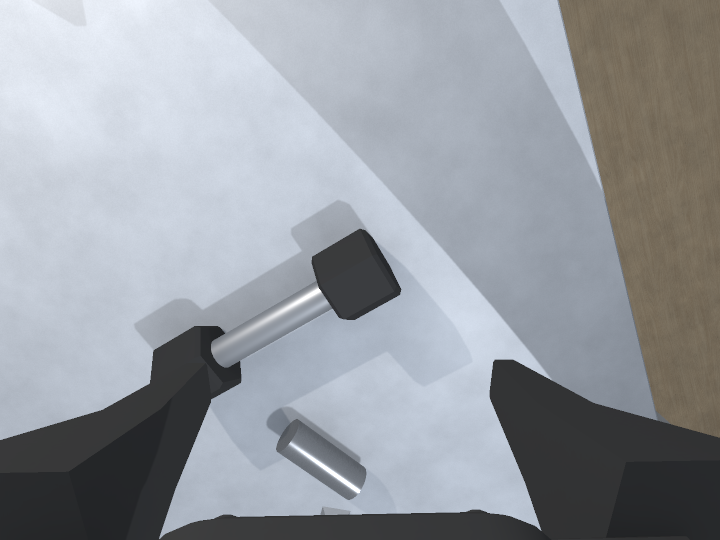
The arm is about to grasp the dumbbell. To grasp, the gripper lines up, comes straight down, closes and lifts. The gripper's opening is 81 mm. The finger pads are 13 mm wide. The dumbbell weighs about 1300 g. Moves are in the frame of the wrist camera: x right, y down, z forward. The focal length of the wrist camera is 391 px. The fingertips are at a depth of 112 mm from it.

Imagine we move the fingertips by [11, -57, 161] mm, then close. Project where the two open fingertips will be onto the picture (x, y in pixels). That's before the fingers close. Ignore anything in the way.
[313, 234] and [429, 233]

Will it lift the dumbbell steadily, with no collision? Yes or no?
No

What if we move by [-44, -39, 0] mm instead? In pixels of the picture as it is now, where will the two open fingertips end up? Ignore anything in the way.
[54, 245] and [339, 244]

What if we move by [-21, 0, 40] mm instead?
[193, 352] and [402, 349]

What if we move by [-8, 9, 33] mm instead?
[221, 380] and [439, 377]

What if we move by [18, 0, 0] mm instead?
[272, 381] and [553, 377]

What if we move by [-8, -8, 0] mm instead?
[180, 352] and [463, 349]

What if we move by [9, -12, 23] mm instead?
[260, 328] and [493, 326]
